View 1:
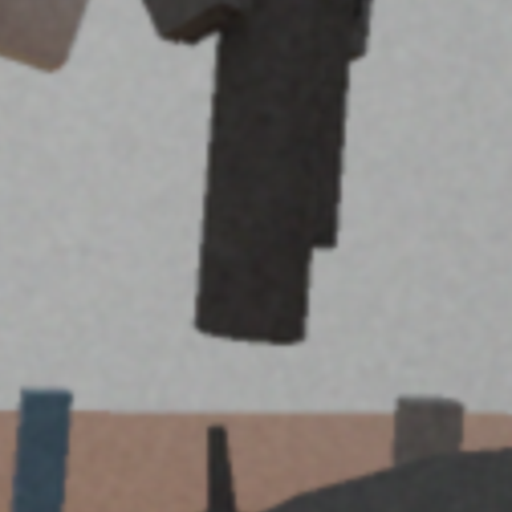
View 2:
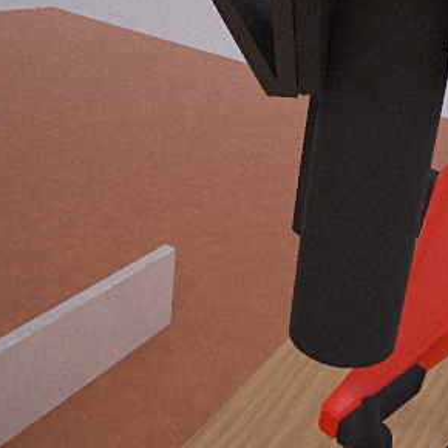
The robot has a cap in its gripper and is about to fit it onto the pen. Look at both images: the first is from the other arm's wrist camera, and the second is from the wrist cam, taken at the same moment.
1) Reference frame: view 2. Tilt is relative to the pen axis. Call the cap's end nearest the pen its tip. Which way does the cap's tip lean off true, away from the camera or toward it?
Toward

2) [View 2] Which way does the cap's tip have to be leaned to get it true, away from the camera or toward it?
Away

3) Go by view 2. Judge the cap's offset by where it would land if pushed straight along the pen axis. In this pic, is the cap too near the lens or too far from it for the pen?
Too far

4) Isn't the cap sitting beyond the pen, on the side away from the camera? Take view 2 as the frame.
Yes

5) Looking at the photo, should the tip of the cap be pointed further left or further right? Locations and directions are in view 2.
It should be pointed further right.

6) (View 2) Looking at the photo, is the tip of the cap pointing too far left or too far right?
It's pointing too far left.

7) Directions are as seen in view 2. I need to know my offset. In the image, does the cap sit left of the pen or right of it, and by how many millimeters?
Left of it, 3 mm

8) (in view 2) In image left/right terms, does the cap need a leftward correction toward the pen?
No
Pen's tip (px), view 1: [216, 426]
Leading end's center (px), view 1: [249, 335]
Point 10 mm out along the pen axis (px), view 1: [210, 325]
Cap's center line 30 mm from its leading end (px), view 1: [271, 43]
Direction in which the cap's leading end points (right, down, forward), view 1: [-0.09, 0.99, -0.08]
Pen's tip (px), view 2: [369, 402]
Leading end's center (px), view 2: [341, 338]
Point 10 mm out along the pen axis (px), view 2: [369, 352]
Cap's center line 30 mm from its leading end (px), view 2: [387, 65]
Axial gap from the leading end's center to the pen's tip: 0.9 cm
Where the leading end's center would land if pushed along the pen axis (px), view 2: [344, 383]
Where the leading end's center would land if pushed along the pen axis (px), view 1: [255, 426]

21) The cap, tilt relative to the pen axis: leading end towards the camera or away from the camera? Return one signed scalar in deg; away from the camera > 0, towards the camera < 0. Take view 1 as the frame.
18

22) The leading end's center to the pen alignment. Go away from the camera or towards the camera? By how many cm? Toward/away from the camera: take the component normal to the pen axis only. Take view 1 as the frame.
Towards, 0.1 cm

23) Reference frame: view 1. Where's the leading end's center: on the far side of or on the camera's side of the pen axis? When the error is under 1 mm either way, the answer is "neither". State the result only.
neither
